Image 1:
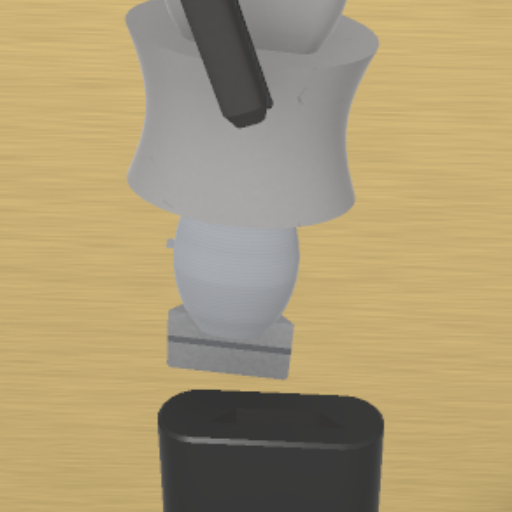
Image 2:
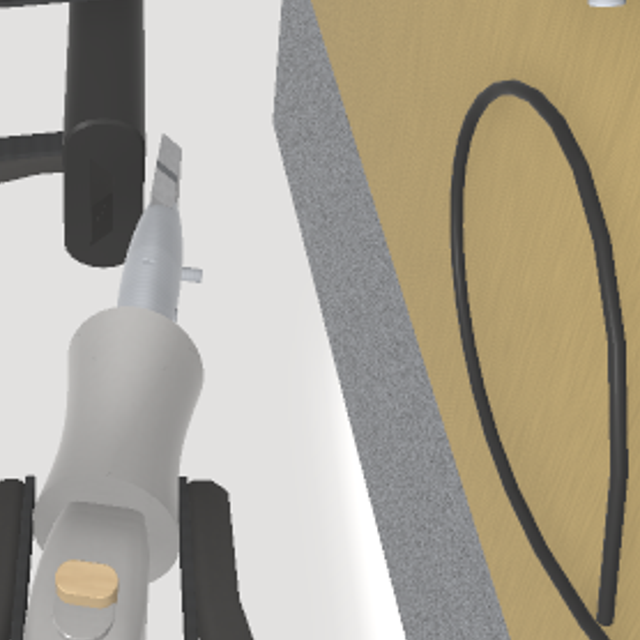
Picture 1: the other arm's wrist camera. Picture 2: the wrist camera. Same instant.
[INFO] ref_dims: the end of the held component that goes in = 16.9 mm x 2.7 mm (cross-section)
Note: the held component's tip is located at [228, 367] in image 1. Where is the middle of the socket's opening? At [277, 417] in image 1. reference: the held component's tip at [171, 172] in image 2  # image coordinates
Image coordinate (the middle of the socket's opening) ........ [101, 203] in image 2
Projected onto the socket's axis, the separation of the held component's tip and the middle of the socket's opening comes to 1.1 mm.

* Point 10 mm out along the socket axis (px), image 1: [277, 355]
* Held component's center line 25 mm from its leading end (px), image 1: [238, 227]
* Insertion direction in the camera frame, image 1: [-0.01, 0.87, 0.49]
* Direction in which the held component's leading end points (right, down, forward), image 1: [-0.09, 0.78, 0.62]
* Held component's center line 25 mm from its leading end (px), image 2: [143, 326]
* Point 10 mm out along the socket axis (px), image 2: [100, 258]
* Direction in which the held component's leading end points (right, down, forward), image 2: [0.13, -0.74, 0.66]
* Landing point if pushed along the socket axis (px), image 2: [170, 166]
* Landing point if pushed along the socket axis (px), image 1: [228, 373]

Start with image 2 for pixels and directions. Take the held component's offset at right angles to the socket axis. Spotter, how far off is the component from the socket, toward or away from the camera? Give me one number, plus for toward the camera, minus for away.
+7.3 mm

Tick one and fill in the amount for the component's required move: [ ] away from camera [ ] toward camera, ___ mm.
Away from camera, 7.3 mm

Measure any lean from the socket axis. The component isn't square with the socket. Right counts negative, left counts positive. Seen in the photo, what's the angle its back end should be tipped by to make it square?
-9°

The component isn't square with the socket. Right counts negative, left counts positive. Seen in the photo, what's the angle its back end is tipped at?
9°

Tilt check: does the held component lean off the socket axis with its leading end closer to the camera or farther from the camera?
Closer

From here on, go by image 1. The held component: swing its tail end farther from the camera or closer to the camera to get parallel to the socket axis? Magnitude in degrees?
9° farther

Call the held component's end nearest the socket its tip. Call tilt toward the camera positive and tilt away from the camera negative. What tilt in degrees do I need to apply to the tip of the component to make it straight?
+9°
